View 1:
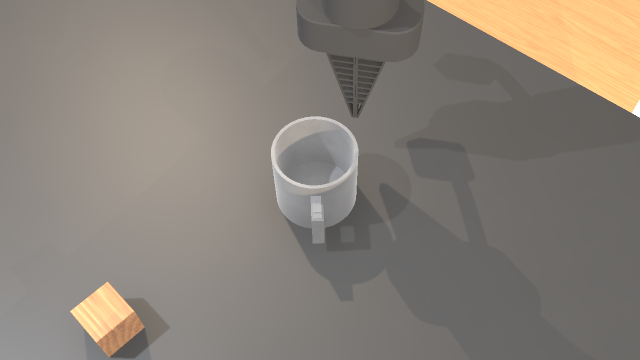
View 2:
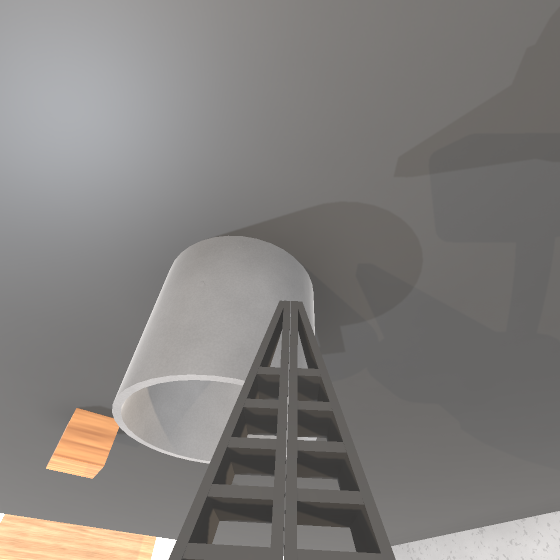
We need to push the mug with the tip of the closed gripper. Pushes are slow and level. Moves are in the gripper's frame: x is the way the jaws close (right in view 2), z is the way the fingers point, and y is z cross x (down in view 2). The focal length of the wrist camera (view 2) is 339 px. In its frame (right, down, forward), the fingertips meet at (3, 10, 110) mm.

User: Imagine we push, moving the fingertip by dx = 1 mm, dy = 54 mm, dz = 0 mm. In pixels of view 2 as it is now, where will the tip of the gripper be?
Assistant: (290, 393)

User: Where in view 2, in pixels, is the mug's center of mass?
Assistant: (236, 345)

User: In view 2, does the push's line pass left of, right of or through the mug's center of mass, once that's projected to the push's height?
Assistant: Right of it

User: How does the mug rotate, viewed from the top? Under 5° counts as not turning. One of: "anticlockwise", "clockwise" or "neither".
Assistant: clockwise

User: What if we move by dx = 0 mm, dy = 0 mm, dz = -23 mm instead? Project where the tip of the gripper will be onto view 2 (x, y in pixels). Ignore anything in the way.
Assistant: (288, 373)

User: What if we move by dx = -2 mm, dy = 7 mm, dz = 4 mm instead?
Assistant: (286, 313)

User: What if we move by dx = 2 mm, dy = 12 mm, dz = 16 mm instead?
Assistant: (297, 300)

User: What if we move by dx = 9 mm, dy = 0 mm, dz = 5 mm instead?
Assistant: (317, 299)

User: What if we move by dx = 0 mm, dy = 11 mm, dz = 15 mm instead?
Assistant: (290, 300)

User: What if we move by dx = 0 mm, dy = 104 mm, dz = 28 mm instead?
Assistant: (288, 392)
